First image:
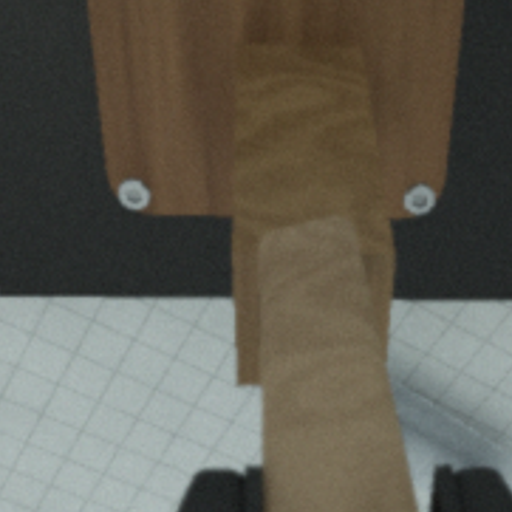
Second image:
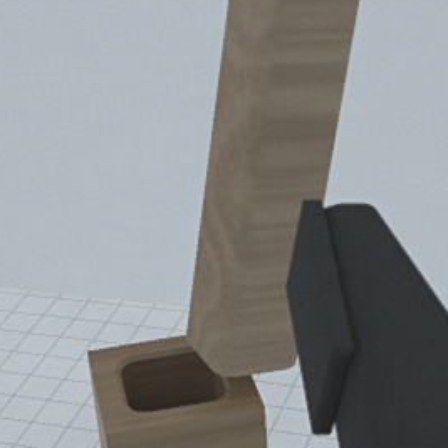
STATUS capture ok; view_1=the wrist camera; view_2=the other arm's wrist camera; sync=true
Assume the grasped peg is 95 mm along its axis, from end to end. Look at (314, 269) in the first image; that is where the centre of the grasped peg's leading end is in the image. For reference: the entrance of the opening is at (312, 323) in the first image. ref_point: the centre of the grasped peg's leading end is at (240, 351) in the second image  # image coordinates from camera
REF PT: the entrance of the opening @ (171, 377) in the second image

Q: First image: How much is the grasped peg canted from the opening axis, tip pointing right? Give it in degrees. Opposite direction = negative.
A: -1
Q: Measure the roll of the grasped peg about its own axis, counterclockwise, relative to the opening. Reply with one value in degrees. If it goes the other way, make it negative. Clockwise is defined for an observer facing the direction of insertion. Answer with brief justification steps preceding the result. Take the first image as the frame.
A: Across its tip, its midline runs from (270, 280) to (358, 258)
Matched to the opening, that would run from (268, 268) to (360, 269)
So it's rolled about 15° counterclockwise
Final answer: +15
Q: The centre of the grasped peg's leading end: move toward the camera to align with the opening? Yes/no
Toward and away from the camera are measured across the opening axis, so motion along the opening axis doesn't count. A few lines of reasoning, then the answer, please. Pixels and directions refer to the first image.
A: The first image: tip at (314, 269), opening at (312, 323)
The second image: tip at (240, 351), opening at (171, 377)
Let g be the gap along the axis, d the offset away from the first image's camera, and s the offset to the right in the first image
s ≈ 0.8 mm
In the first image it looks -7.9 mm out along the axis: 0.55 g + 0.83 d = -7.9
In the second image it looks 3.0 mm out along the axis: 0.84 g - 0.1 d - 0.53 s = 3.0
Solving: g = 2.7 mm, d = -11.3 mm
Final answer: no
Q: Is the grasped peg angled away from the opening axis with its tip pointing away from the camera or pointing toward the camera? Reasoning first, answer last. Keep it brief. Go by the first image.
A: Tip at (314, 269)
50 mm back along its center line: (333, 420)
If it were straight, that would be at (330, 489)
The difference has a component of 63.4 px toward the camera
At about 6.53 px/mm, that's 63.4 / 6.53 = 9.7 mm
Its back end leans asin(9.7 / 50) = 11° that way, so its tip points away from the camera
Final answer: away
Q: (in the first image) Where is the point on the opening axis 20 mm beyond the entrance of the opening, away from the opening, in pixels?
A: (317, 400)
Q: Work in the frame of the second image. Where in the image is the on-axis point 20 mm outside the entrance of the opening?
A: (160, 267)
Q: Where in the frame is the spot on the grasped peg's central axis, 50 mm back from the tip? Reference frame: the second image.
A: (286, 45)
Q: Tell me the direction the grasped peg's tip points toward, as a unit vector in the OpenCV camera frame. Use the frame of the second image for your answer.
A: [-0.10, 0.87, 0.49]
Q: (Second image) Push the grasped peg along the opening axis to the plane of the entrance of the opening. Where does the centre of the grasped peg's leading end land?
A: (241, 365)
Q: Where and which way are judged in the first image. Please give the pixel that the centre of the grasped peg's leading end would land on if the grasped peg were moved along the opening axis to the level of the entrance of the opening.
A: (313, 260)
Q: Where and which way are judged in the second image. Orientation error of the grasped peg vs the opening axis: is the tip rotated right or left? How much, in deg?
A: left, 11°
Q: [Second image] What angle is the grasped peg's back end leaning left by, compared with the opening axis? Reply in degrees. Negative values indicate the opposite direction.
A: -11
